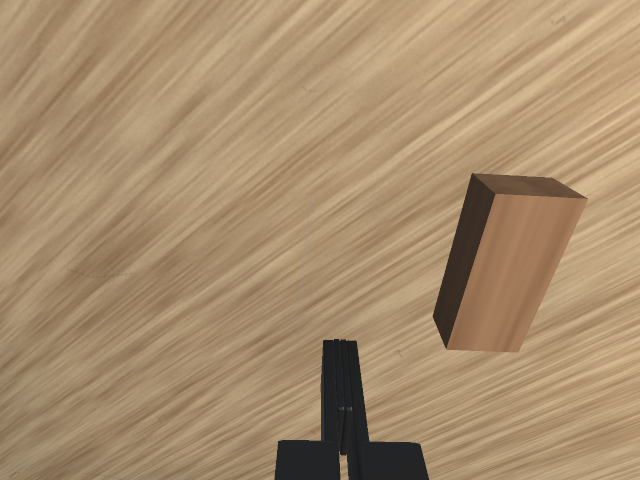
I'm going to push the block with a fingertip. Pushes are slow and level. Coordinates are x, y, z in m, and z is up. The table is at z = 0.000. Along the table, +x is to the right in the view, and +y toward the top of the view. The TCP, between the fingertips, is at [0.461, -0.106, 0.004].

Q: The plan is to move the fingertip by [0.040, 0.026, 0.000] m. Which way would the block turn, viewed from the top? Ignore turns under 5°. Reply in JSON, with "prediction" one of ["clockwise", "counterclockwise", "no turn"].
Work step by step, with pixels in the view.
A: The push goes from [337, 361] to [467, 302].
In the view, it goes mostly right.
The center of mass is at [496, 268]. Projected to the push's height, it's at [491, 262].
The push's line passes below the center of mass.
Pushing right, below the center of mass, turns it counterclockwise.
Answer: {"prediction": "counterclockwise"}

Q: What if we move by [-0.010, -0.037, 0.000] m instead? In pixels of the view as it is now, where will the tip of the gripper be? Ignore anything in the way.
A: [309, 428]

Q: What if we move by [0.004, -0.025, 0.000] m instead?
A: [347, 407]

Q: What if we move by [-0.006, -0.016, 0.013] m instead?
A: [320, 425]
